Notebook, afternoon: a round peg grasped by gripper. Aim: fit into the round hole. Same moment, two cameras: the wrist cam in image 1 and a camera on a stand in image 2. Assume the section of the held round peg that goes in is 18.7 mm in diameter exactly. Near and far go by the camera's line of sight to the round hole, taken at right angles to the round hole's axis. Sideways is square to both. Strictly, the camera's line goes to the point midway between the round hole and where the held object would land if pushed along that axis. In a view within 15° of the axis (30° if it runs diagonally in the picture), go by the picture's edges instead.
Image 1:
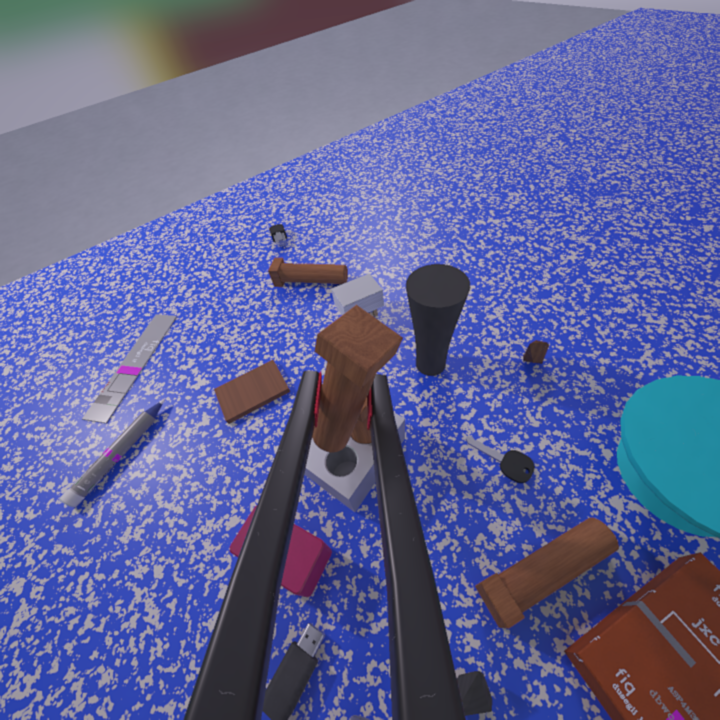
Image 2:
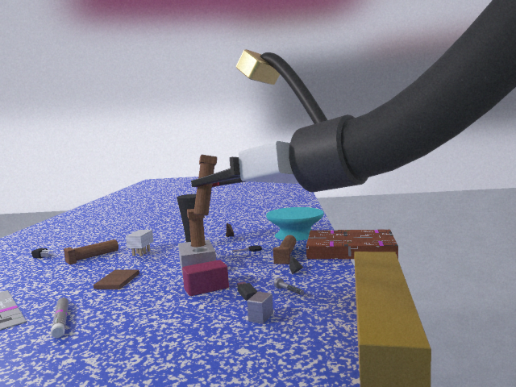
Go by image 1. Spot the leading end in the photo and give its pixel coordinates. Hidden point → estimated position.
[330, 435]

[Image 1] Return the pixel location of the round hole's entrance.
[341, 460]

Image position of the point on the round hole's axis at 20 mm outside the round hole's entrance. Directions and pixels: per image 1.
[336, 447]

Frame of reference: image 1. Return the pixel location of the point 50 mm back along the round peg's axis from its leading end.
[348, 378]

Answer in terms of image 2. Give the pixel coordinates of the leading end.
[200, 214]

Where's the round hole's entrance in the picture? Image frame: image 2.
[200, 249]

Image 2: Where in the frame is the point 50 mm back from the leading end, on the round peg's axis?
[205, 176]

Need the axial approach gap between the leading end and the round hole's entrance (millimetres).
46.2 mm

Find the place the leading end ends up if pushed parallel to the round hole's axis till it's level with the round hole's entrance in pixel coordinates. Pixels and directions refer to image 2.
[203, 249]

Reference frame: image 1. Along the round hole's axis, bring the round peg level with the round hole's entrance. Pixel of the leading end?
[343, 467]

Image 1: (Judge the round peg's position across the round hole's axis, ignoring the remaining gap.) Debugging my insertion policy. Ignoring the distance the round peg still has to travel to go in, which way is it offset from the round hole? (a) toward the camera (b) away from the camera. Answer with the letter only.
a

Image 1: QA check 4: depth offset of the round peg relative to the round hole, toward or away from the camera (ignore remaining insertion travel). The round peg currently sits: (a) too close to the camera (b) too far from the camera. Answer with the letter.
a

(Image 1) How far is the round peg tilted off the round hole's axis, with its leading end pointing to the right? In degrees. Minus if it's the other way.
-16.8

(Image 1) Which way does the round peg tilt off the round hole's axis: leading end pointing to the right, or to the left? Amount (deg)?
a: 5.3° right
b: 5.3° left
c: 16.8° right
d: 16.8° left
d

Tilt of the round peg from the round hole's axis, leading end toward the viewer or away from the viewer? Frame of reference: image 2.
Toward
